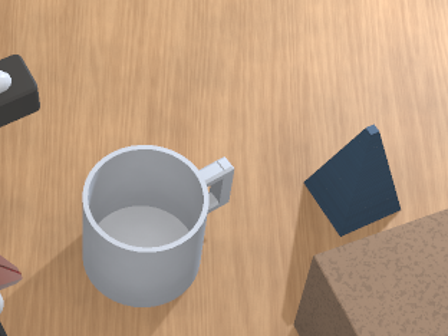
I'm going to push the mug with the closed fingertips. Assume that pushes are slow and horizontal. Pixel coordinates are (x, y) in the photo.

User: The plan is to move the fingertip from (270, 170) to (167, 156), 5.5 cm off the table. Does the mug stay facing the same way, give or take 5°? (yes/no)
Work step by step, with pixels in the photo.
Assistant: In the photo, it goes mostly left.
The center of mass is at (150, 228). Projected to the push's height, it's at (151, 211).
The push's line passes above the center of mass.
Pushing left, above the center of mass, turns it counterclockwise.
Answer: no
